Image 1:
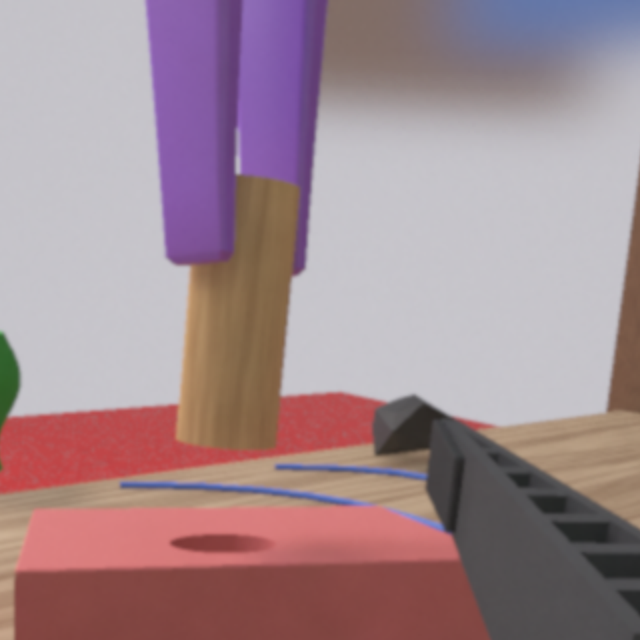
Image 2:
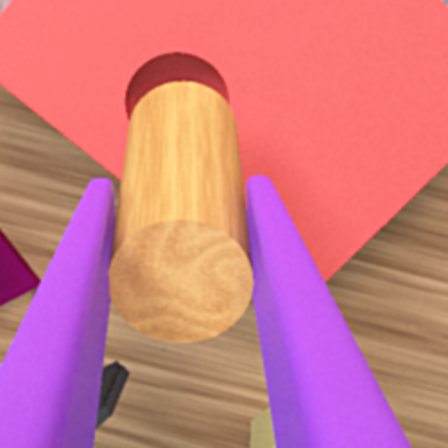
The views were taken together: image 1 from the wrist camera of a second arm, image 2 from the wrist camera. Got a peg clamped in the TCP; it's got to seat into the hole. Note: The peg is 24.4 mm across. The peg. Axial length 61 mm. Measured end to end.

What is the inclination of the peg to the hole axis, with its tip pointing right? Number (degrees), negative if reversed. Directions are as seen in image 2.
+1
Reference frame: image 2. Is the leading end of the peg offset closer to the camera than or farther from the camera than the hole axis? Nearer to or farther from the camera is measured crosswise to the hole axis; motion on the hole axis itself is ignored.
Closer
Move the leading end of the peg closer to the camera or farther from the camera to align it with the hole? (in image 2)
Farther
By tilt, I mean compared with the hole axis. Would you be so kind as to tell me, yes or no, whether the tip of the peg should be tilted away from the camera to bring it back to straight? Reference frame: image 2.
Yes
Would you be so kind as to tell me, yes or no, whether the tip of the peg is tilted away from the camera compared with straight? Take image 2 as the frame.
No
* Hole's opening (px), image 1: (223, 543)
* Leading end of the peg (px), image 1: (226, 441)
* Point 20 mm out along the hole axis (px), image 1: (224, 461)
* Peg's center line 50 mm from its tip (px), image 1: (244, 233)
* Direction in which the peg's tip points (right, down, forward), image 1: [-0.09, 0.99, 0.13]
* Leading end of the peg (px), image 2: (182, 131)
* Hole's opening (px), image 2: (177, 102)
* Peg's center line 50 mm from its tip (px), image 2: (181, 247)
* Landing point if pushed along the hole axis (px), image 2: (182, 99)
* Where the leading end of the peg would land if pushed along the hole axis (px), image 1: (224, 542)
